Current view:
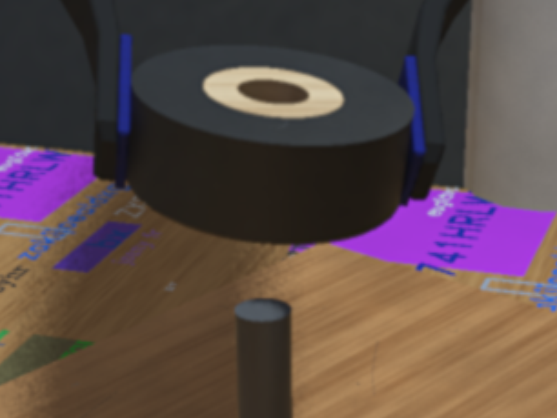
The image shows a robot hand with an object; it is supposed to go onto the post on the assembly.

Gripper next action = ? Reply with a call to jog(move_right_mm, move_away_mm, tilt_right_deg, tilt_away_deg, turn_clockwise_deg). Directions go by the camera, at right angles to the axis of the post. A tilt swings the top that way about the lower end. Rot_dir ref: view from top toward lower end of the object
jog(-0.3, 2.6, -7, 3, 0)
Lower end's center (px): [262, 189]
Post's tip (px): [263, 309]
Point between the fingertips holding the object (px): [268, 171]
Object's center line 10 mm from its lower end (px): [270, 120]
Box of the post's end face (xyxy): [234, 297, 291, 321]
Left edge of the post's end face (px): [234, 309]
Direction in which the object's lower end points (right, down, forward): [-0.10, 0.82, 0.56]
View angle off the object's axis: 68°
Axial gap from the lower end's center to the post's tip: 19.4 mm
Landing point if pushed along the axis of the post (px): [265, 316]
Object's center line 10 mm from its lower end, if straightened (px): [261, 118]
